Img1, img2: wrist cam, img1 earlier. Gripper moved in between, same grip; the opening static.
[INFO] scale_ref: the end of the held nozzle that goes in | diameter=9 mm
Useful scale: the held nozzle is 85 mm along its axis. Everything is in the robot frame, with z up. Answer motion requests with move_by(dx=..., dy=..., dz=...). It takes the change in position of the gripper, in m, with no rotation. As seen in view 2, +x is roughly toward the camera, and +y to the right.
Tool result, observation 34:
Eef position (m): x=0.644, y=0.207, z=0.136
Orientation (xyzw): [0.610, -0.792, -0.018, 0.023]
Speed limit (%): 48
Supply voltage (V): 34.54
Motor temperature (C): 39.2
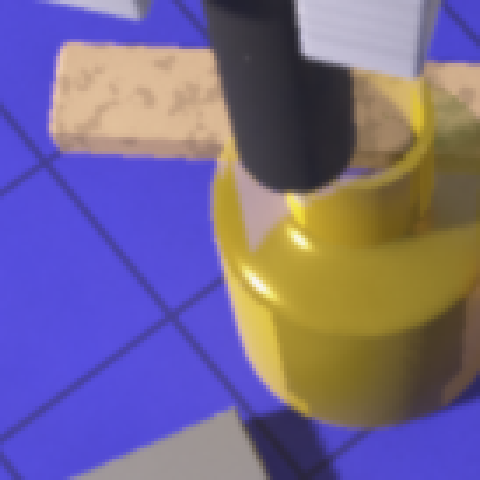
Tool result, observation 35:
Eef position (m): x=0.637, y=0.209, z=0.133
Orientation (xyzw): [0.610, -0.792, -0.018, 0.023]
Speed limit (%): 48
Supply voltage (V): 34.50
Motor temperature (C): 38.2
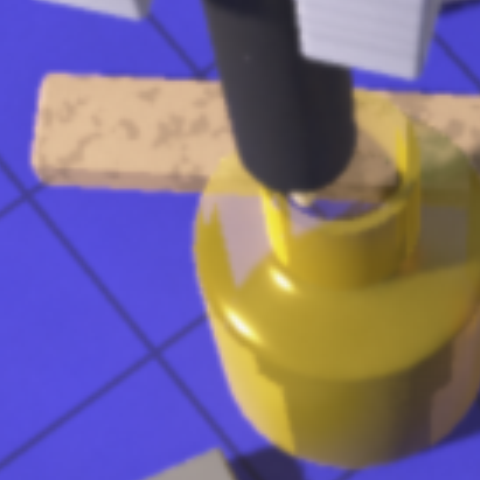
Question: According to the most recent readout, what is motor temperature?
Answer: 38.2 C
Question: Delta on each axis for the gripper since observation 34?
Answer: x=-0.007, y=0.002, z=-0.003
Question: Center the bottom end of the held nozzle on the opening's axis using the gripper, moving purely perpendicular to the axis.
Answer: move_by(dx=-0.009, dy=0.004, dz=0.000)
